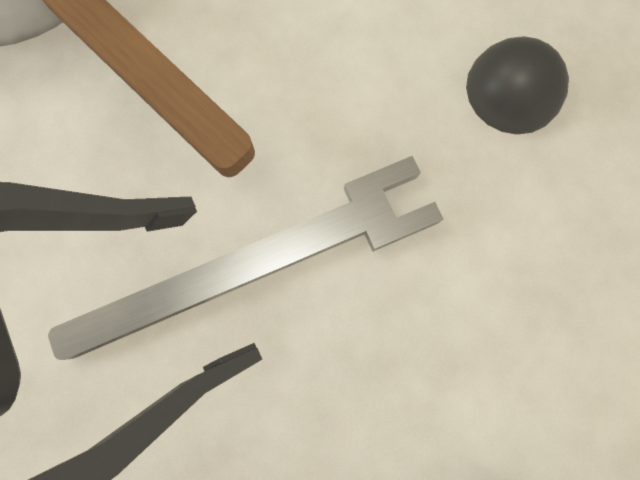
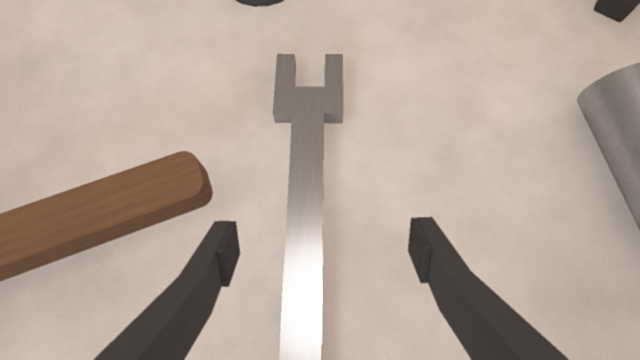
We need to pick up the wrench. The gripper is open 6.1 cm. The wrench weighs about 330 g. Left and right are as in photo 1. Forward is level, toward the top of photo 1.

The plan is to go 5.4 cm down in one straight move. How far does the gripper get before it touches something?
About 4.5 cm
